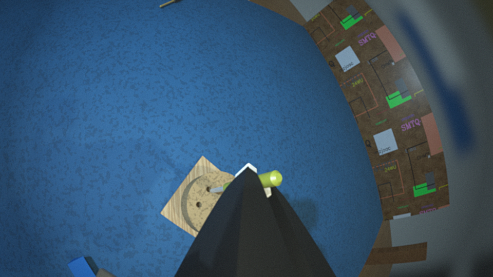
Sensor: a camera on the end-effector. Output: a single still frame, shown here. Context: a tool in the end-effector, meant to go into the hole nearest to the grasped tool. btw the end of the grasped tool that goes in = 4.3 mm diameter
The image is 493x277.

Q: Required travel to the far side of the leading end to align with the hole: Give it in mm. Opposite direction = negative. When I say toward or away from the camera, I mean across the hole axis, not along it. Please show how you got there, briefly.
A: Leading end at (209, 191), hole at (209, 189)
Gap along the axis ≈ 8.9 mm
Pushed straight in, it lands at (206, 191)
Its miss has a component of 2.9 px to the near side
Scale that way ≈ 0.88 px/mm
Offset = 2.9 / 0.88 = 3.3 mm
So: 3.3

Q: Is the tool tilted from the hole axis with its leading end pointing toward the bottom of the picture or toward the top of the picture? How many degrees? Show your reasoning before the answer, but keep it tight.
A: Leading end at (209, 191)
50 mm back along its center line: (235, 186)
If it were straight, that would be at (234, 186)
The difference has a component of 0.6 px toward the bottom of the picture
At about 1.31 px/mm, that's 0.6 / 1.31 = 0.5 mm
Its back end leans asin(0.5 / 50) = 1° that way, so its leading end points toward the top of the picture
So: up, 1°
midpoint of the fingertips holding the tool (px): (255, 179)
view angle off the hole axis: 22°
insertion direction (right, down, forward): [-0.55, 0.33, 0.77]
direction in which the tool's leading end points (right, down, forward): [-0.56, 0.32, 0.77]
